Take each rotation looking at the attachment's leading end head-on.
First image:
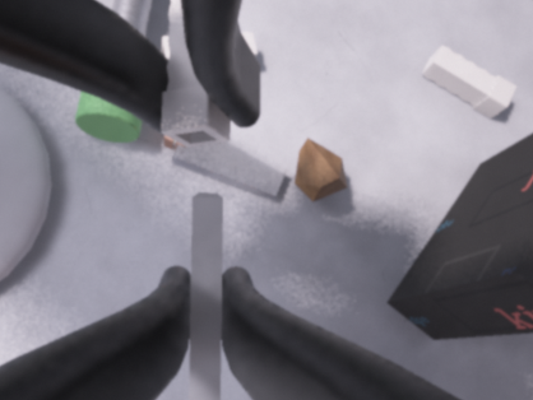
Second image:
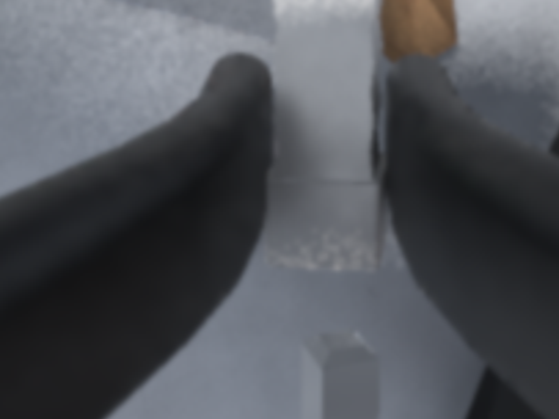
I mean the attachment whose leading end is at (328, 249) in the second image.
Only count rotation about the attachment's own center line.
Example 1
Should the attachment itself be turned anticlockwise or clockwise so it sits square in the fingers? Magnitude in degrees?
clockwise, 7°
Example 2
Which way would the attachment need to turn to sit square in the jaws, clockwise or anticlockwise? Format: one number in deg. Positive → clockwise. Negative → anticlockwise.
7
